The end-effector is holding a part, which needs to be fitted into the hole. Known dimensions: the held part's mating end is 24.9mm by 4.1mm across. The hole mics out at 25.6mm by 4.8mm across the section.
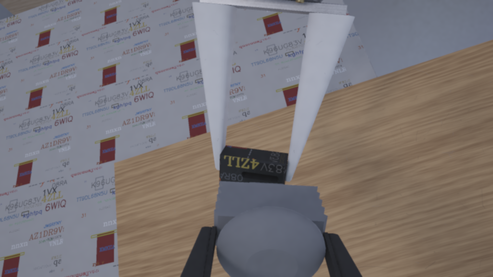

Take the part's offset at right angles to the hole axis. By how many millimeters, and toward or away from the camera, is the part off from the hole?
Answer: 1 mm toward the camera.
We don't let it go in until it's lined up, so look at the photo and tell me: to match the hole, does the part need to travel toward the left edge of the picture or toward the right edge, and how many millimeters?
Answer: Toward the left edge, 6 mm
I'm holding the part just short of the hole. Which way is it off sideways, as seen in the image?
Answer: Right.
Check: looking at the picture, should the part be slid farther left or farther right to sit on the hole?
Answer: Farther left
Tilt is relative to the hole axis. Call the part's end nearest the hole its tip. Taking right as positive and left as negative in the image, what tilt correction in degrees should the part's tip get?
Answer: 10°
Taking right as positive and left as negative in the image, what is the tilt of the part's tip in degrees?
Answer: -10°
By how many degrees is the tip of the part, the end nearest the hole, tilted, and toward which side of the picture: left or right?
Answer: 10° to the left
